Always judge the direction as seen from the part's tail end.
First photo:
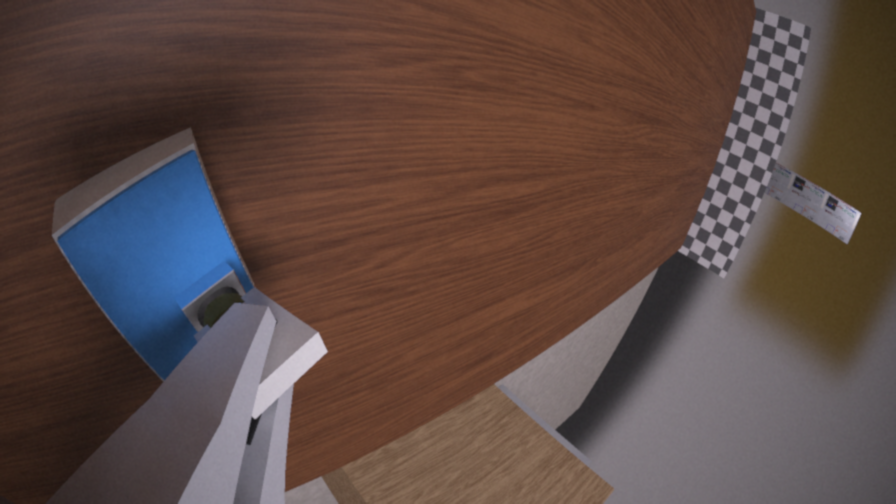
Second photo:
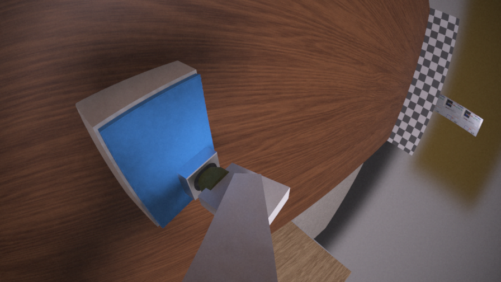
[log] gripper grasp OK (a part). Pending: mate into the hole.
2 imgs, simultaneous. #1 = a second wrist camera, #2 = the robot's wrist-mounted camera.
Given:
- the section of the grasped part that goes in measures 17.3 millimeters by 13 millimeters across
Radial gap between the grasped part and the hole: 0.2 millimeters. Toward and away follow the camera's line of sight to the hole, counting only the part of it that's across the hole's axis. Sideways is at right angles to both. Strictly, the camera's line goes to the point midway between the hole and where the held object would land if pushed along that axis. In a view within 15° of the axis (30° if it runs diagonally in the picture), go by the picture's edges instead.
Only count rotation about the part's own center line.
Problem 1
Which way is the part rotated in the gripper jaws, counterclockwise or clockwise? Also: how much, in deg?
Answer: 0 deg
